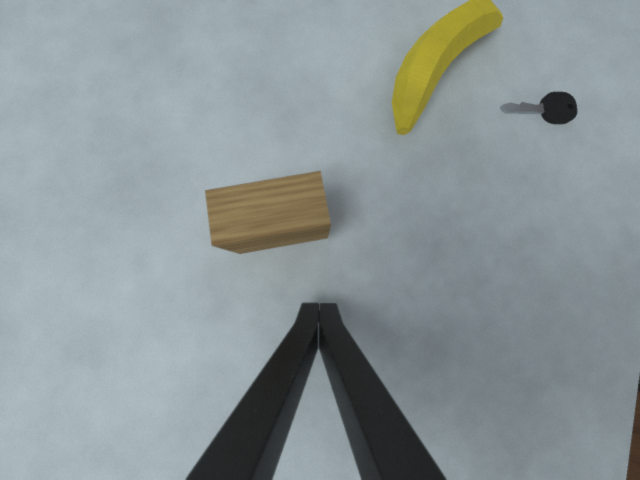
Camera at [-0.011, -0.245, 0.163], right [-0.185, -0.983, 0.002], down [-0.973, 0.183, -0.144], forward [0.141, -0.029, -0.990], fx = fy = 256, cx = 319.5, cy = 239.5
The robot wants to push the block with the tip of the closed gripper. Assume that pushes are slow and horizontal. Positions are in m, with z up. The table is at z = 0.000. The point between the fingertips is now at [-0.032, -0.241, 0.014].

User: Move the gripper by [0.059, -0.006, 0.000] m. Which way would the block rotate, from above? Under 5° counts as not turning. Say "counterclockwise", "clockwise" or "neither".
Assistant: counterclockwise
